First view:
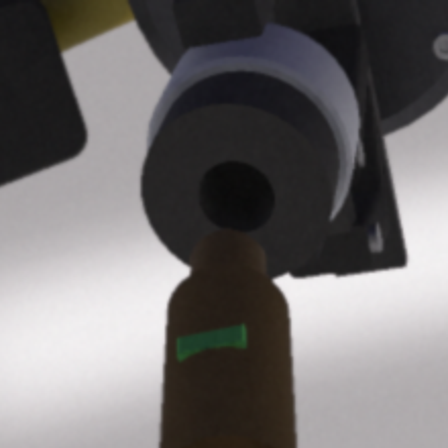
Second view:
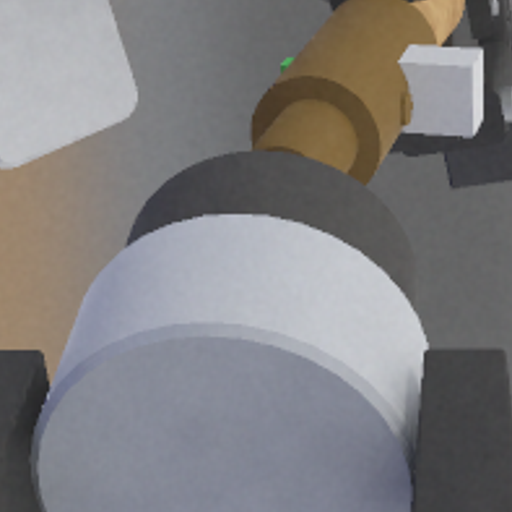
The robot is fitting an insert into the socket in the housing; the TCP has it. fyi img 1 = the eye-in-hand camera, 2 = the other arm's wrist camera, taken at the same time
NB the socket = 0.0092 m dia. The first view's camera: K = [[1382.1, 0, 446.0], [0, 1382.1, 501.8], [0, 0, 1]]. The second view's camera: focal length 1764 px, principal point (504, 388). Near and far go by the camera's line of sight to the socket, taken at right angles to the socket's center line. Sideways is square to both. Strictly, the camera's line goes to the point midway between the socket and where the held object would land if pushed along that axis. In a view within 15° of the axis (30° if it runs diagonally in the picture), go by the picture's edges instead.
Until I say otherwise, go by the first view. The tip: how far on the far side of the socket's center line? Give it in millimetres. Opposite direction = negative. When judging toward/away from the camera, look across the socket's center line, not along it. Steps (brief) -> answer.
The first view: tip at (228, 257), socket at (236, 197)
The second view: tip at (283, 184), socket at (272, 281)
Let g be the gap along the axis, d the offset away from the first view's camera, and s the offset to the right in the first view
s ≈ 1.2 mm
In the first view it looks 6.2 mm out along the axis: 0.43 g + 0.9 d - 0.01 s = 6.2
In the second view it looks -0.8 mm across the axis (right is positive): 0.69 d + 0.73 s = -0.8
Solving: g = 19.5 mm, d = -2.4 mm
Final answer: -2.4
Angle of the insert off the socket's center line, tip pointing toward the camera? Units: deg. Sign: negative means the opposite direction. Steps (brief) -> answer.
Tip at (228, 257)
20 mm back along its center line: (228, 376)
If it were straight, that would be at (198, 351)
The difference has a component of 16.0 px away from the camera
At about 8.81 px/mm, that's 16.0 / 8.81 = 1.8 mm
Its tail end leans asin(1.8 / 20) = 5° that way, so its tip points toward the camera
Final answer: 5
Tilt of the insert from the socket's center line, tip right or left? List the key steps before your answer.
Tip at (228, 257)
20 mm back along its center line: (228, 376)
If it were straight, that would be at (198, 351)
The difference has a component of 36.6 px right
At about 10.58 px/mm, that's 36.6 / 10.58 = 3.5 mm
Its tail end leans asin(3.5 / 20) = 10° that way, so its tip points left
Final answer: left
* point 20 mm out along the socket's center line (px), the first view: (210, 274)
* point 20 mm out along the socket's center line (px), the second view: (299, 158)
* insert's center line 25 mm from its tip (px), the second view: (355, 85)
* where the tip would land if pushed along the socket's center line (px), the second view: (255, 307)
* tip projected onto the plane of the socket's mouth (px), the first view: (252, 182)
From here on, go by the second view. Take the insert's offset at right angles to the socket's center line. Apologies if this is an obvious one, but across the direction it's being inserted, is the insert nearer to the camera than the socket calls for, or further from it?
further
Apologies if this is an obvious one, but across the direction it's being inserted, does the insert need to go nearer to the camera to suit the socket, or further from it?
nearer
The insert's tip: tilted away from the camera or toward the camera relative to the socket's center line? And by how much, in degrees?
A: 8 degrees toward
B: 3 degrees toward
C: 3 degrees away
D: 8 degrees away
B
